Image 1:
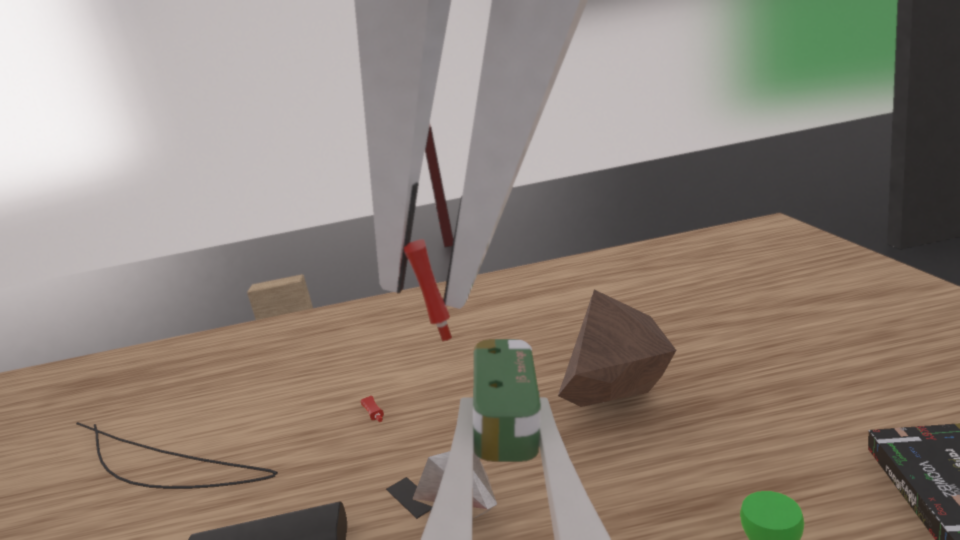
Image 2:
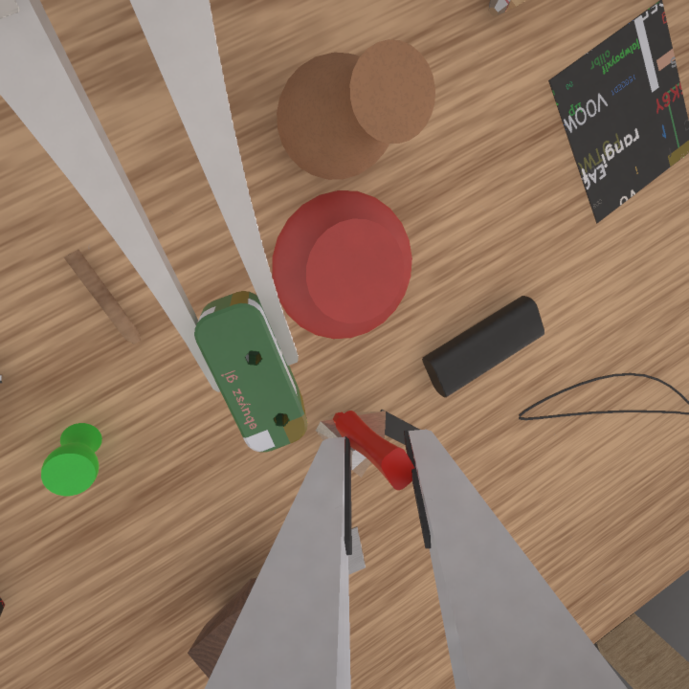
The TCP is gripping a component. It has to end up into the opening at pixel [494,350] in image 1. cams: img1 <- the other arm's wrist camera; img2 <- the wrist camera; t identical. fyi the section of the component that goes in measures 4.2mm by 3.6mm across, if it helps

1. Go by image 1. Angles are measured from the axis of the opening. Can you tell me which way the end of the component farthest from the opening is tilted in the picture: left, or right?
Left

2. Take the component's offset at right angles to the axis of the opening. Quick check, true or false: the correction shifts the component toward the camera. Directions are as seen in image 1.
True

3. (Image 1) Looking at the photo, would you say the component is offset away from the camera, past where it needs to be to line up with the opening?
Yes

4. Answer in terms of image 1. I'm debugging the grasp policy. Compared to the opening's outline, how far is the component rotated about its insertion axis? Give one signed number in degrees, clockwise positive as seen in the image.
-9.4°

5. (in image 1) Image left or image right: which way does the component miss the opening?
Image left

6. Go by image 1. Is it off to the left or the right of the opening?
left

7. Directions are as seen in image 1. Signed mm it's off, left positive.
15.8 mm
